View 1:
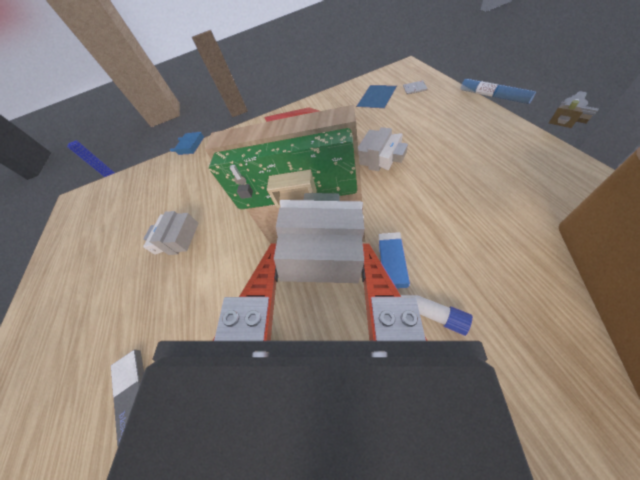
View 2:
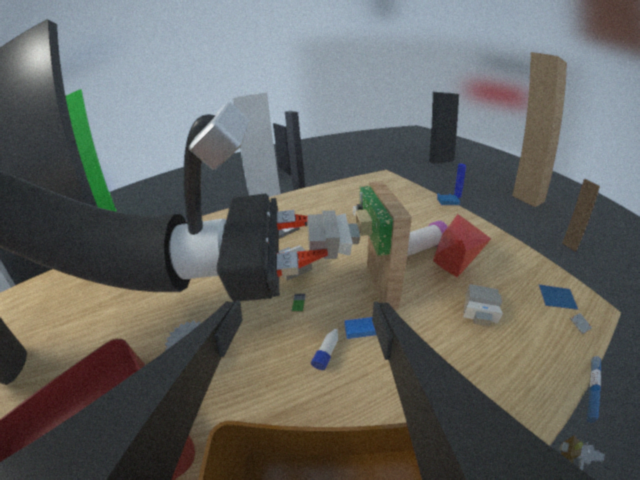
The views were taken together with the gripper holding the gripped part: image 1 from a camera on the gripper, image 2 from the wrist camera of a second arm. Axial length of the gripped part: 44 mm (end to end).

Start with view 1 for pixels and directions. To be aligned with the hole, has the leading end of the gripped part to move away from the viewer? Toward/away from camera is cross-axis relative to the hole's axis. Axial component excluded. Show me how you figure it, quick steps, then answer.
View 1: tip at (321, 199), hole at (292, 196)
View 2: tip at (358, 233), hole at (358, 222)
Let g be the gap along the axis, d the offset away from view 1's camera, and s the offset to the right in view 1
s ≈ 15.8 mm
In view 1 it looks 0.0 mm out along the axis: 0.73 g + 0.68 d - 0.06 s = 0.0
In view 2 it looks 1.0 mm out along the axis: 0.98 g + 0.13 d - 0.13 s = 1.0
Solving: g = 3.4 mm, d = -2.3 mm
Answer: Yes

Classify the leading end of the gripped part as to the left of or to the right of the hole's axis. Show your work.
Tip at (321, 199), hole at (292, 196)
Gap along the axis ≈ 3.4 mm
Pushed straight in, it lands at (321, 195)
Its miss has a component of 29.3 px to the right
Scale that way ≈ 1.86 px/mm
Offset = 29.3 / 1.86 = 15.8 mm
Answer: Right

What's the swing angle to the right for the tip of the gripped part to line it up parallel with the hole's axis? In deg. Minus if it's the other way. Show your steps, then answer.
Tip at (321, 199)
30 mm back along its center line: (320, 244)
If it were straight, that would be at (321, 248)
The difference has a component of 2.4 px to the left
At about 2.19 px/mm, that's 2.4 / 2.19 = 1.1 mm
Its rear end leans asin(1.1 / 30) = 2° that way, so its tip points to the right
Answer: -2

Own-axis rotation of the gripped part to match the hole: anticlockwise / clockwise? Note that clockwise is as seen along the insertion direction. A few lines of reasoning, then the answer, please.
Across its tip, its midline runs from (305, 199) to (337, 200)
Matched to the hole, that would run from (306, 201) to (337, 197)
So it's rolled about 11° clockwise
Answer: Anticlockwise

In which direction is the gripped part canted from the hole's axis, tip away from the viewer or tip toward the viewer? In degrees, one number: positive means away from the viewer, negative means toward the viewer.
6

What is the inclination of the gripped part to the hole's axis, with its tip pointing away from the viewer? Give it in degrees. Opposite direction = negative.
6

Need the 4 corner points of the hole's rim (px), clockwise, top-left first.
(271, 192), (307, 186), (311, 200), (278, 205)

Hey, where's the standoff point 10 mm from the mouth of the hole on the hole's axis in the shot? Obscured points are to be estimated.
(291, 210)

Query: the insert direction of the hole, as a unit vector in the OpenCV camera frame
[0.00, -0.84, 0.55]

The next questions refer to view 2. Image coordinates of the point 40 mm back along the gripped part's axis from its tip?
(313, 234)

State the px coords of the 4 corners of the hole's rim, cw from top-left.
(355, 213), (360, 222), (360, 233), (355, 222)

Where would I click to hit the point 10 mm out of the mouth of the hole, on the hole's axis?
(347, 224)

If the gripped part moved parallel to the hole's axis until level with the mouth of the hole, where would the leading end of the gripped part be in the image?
(361, 233)

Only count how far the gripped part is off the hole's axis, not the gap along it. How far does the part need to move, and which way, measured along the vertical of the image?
9.9 mm toward the top

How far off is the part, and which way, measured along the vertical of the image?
9.9 mm toward the bottom
